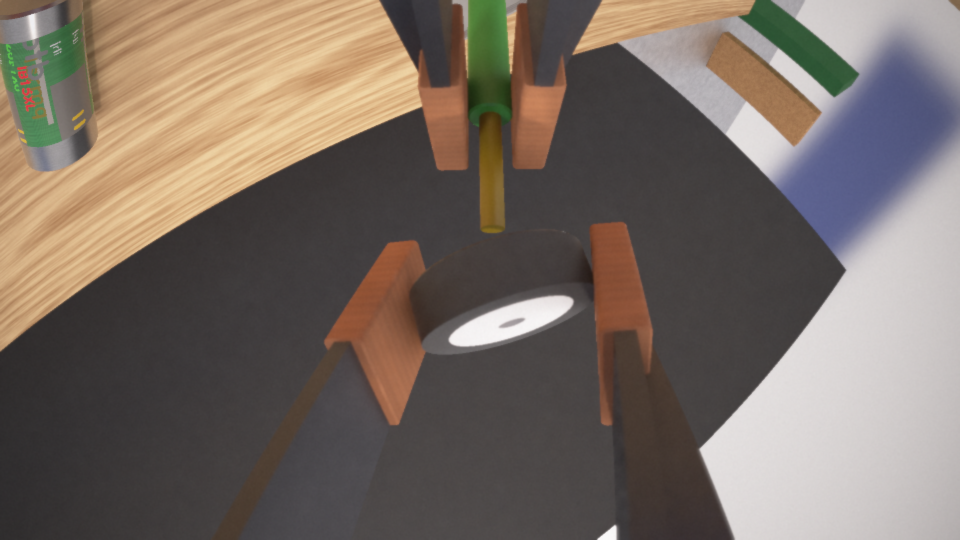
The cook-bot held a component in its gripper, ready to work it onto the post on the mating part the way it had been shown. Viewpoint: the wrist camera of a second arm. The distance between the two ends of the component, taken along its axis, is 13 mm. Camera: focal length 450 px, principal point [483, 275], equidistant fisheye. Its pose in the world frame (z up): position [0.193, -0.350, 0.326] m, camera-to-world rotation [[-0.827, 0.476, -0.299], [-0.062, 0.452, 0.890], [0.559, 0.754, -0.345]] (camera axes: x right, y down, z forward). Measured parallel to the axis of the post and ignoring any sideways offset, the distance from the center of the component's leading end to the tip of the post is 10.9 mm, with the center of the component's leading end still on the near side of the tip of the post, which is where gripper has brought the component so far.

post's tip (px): [492, 229]
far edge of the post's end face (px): [492, 233]
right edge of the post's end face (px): [505, 228]
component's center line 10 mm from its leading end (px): [507, 310]
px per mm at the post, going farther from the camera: 1.3
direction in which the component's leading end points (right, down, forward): [-0.28, -0.89, 0.35]
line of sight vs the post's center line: 70.4°
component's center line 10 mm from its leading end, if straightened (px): [496, 313]
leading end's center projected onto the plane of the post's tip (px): [494, 232]

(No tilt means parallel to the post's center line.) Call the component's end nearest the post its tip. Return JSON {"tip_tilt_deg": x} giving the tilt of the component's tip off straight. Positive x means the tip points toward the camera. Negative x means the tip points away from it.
{"tip_tilt_deg": -7.1}

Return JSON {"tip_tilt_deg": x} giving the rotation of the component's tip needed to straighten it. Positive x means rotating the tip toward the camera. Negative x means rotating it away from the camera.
{"tip_tilt_deg": 7.1}

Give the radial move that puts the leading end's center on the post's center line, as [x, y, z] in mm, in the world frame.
[1.0, -2.8, 0.1]

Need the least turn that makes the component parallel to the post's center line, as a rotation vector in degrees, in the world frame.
[-9, 15, 2]

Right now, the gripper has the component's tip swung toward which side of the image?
Left

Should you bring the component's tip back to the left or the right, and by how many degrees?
The right, 15.9°

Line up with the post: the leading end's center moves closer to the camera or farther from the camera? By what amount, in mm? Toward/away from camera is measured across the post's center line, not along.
2.9 mm closer

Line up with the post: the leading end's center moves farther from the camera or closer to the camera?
closer

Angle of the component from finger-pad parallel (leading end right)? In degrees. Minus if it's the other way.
-17.0

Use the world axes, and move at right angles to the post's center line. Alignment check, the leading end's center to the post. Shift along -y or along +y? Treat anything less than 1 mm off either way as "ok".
-y
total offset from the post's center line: 3.0 mm
